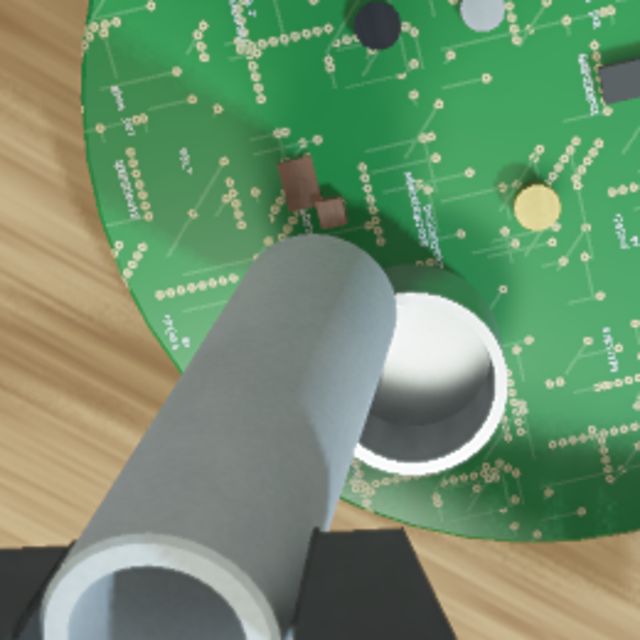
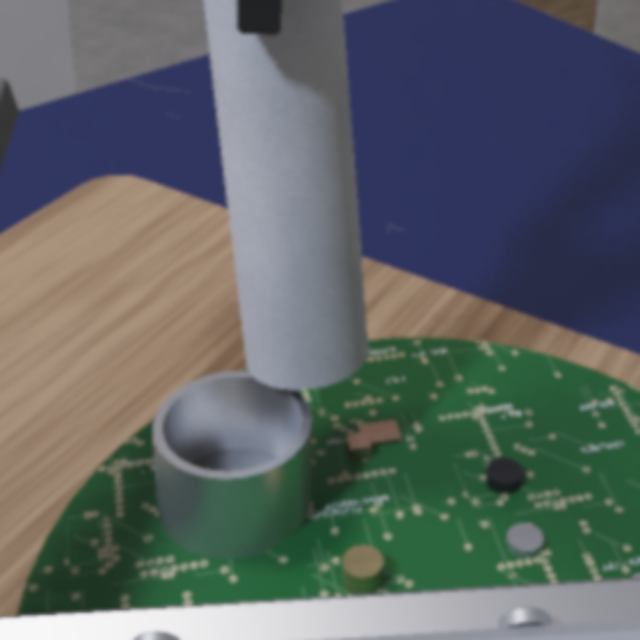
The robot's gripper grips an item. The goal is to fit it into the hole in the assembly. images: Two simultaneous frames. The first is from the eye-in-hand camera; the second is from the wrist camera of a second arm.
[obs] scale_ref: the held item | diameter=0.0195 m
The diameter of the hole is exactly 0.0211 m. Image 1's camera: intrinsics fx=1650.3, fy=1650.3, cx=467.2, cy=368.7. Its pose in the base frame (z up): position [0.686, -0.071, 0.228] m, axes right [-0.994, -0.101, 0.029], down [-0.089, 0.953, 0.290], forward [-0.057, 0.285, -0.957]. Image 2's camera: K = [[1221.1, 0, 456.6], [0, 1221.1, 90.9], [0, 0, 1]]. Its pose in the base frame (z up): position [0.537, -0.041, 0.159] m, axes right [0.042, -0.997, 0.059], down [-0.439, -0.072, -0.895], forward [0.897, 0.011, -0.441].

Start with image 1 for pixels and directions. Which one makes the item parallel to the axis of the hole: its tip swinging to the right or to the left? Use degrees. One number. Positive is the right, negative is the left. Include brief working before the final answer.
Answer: Tip at (317, 310)
50 mm back along its center line: (230, 494)
If it were straight, that would be at (286, 448)
The difference has a component of 52.7 px to the left
At about 10.78 px/mm, that's 52.7 / 10.78 = 4.9 mm
Its back end leans asin(4.9 / 50) = 6° that way, so its tip points to the right
Answer: -6
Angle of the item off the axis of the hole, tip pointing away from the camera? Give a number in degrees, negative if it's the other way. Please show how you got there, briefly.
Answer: If it were straight, the item would be seen about 15° from end-on
It's seen about 22° from end-on
Its back end leans 22 - 15 = 7° further from the camera, so its tip points nearer to the camera
Answer: -7
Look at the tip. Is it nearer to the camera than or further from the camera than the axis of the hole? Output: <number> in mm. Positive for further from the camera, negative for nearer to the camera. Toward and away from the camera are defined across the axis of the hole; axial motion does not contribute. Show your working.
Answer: Image 1: tip at (317, 310), hole at (412, 385)
Image 2: tip at (308, 354), hole at (233, 421)
Let g be the gap along the axis, d the offset away from image 1's camera, and s the offset to the right in image 1
s ≈ -12.7 mm
In image 1 it looks -9.0 mm out along the axis: 0.3 g + 0.95 d + 0.1 s = -9.0
In image 2 it looks 9.5 mm out along the axis: 0.75 g + 0.16 d - 0.64 s = 9.5
Solving: g = 3.8 mm, d = -9.3 mm
Answer: -9.3
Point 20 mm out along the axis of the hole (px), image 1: (412, 437)
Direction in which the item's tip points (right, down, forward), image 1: [0.08, -0.38, 0.92]
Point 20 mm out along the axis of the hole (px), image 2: (230, 315)
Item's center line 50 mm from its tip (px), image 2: (279, 60)
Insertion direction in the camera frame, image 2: [-0.06, 0.90, 0.44]
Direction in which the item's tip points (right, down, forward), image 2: [0.04, 0.94, 0.35]
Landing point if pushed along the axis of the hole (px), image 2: (307, 373)
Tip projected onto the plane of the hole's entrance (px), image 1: (319, 302)
